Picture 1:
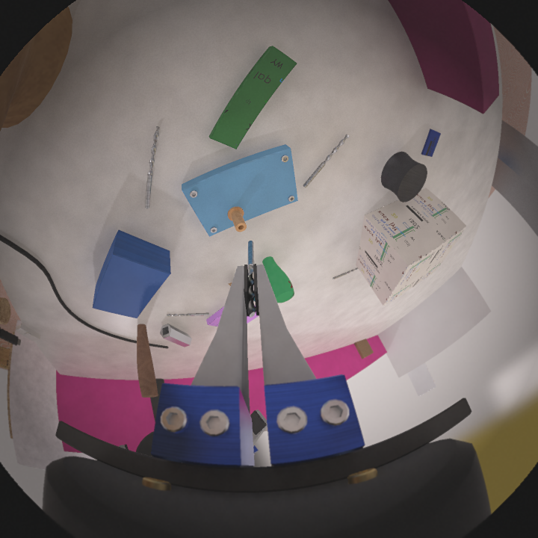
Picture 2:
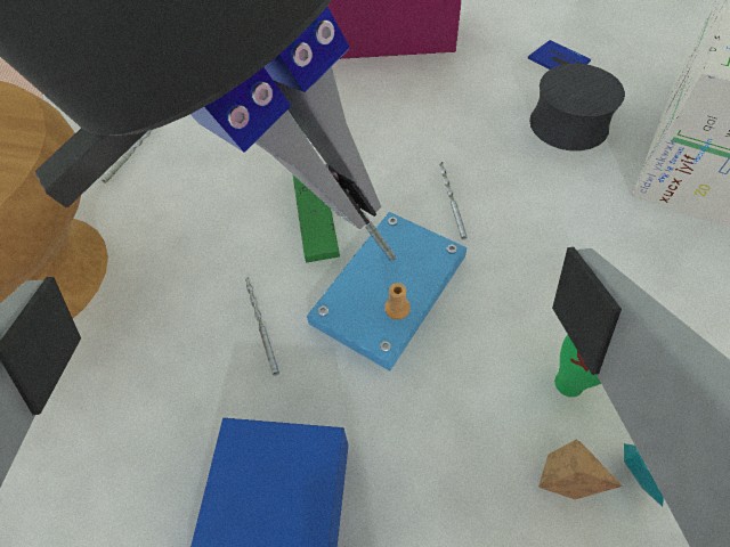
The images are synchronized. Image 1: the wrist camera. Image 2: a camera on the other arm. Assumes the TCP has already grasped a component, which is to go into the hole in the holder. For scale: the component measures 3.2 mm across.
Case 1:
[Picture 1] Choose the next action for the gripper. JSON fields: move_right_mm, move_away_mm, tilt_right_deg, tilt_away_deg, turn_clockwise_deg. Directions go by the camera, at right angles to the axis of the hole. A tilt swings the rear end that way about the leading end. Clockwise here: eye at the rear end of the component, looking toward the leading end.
{"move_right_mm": -1.8, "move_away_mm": 3.5, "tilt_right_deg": 10, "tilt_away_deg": 21, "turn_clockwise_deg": 0}
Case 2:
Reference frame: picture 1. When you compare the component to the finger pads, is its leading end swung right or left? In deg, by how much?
0 degrees
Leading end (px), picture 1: (250, 242)
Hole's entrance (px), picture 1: (241, 227)
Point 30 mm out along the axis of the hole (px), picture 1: (255, 262)
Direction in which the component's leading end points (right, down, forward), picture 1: [-0.08, -0.58, 0.81]
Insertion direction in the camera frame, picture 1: [-0.34, -0.75, 0.56]
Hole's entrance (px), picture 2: (397, 290)
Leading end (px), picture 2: (392, 258)
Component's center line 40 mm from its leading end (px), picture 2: (345, 193)
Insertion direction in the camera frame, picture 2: [0.05, 0.55, 0.84]
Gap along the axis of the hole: 18.7 mm
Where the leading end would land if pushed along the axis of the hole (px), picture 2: (392, 283)
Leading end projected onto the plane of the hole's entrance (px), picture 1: (242, 222)
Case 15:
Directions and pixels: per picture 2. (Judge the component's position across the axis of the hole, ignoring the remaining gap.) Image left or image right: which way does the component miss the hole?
Image left
